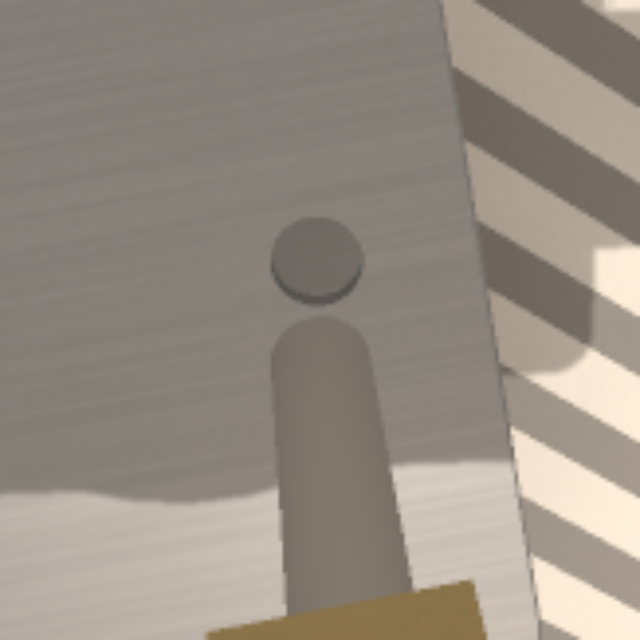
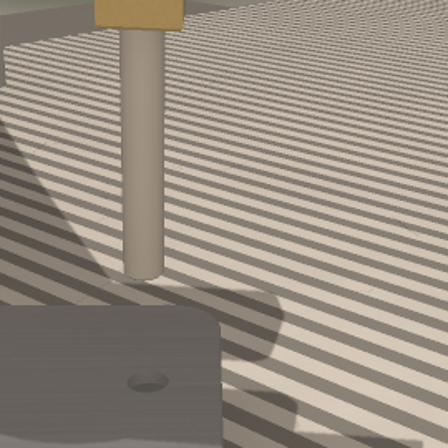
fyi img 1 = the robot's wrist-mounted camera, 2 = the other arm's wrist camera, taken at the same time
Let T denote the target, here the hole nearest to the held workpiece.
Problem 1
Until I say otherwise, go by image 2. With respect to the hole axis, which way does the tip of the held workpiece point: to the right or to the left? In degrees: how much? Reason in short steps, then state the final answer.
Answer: Tip at (143, 272)
30 mm back along its center line: (142, 115)
If it were straight, that would be at (138, 113)
The difference has a component of 4.5 px to the right
At about 5.88 px/mm, that's 4.5 / 5.88 = 0.8 mm
Its rear end leans asin(0.8 / 30) = 2° that way, so its tip points to the left
So: 2° left

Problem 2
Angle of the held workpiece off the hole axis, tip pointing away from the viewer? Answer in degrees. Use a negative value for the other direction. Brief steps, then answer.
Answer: Tip at (143, 272)
30 mm back along its center line: (142, 115)
If it were straight, that would be at (138, 113)
The difference has a component of 2.0 px toward the viewer
At about 1.52 px/mm, that's 2.0 / 1.52 = 1.3 mm
Its rear end leans asin(1.3 / 30) = 2° that way, so its tip points away from the viewer
So: 2

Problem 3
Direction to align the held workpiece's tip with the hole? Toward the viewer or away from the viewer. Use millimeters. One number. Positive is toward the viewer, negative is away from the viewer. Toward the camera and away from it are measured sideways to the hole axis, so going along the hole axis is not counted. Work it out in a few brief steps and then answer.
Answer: Image 2: tip at (143, 272), hole at (147, 381)
Image 1: tip at (320, 360), hole at (316, 261)
Let g be the gap along the axis, d the offset away from image 2's camera, and s the offset to the right in image 2
s ≈ 0.0 mm
In image 2 it looks 20.1 mm out along the axis: 0.86 g + 0.51 d = 20.1
In image 1 it looks 7.4 mm out along the axis: 0.31 g - 0.92 d - 0.22 s = 7.4
Solving: g = 23.5 mm, d = -0.1 mm
So: -0.1

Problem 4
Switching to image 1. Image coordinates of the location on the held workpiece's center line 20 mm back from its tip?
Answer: (335, 482)

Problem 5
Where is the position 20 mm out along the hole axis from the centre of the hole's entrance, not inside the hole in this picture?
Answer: (319, 343)

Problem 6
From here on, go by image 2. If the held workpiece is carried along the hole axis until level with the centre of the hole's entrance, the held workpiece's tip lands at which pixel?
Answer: (147, 381)

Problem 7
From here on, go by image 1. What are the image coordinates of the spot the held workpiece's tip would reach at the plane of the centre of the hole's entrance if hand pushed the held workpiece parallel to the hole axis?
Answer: (316, 262)

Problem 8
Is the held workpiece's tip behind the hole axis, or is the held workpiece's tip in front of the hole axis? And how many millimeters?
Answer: 0.1 mm behind

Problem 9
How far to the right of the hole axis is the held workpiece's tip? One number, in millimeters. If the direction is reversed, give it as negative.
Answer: 0.0

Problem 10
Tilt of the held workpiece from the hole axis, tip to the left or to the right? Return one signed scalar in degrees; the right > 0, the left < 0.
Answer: -2
